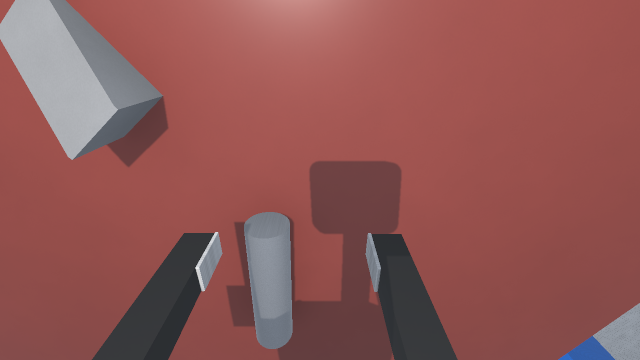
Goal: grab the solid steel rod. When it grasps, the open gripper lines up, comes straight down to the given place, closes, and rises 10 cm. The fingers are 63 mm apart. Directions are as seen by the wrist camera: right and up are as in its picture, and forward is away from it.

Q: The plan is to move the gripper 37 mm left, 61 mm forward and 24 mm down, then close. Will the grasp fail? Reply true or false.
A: false

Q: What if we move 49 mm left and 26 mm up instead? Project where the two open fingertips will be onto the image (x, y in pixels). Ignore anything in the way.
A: [106, 183] and [253, 184]

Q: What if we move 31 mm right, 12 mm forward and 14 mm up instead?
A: [295, 207] and [426, 208]

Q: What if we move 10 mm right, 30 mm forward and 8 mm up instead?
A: [259, 214] and [375, 215]

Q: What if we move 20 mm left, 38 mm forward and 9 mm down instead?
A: [209, 243] and [319, 244]

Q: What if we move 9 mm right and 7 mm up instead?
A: [240, 225] and [386, 226]

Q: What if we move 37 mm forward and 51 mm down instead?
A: [244, 317] and [355, 318]

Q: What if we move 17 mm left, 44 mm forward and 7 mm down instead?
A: [218, 237] and [325, 238]
